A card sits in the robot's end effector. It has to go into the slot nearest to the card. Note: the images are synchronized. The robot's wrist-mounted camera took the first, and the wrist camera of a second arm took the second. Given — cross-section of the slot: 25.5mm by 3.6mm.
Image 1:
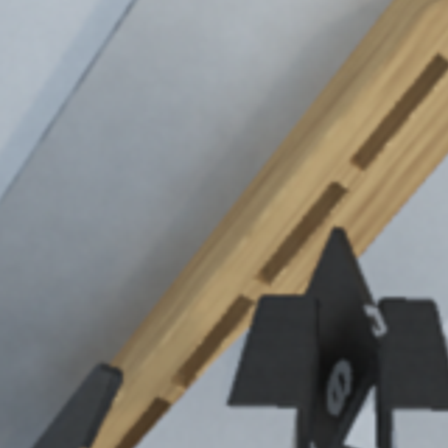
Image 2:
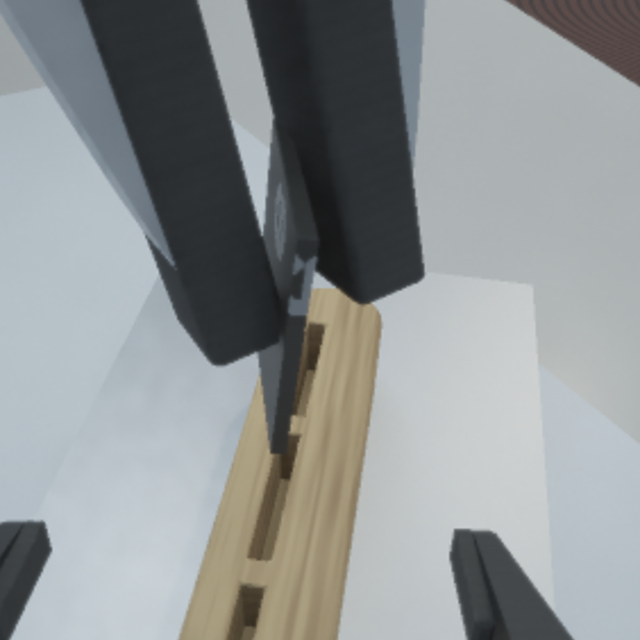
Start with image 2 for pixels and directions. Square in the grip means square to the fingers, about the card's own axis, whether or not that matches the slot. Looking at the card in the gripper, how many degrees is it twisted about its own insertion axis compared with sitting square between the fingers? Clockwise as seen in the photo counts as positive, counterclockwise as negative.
20°

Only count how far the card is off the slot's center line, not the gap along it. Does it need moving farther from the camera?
No.

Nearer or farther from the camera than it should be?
farther

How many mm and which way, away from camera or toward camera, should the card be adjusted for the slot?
2.0 mm toward the camera.

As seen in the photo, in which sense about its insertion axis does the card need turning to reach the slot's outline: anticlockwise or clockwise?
clockwise

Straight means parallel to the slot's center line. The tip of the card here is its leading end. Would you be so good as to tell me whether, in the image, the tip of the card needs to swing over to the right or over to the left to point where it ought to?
It needs to swing 6° over to the right.
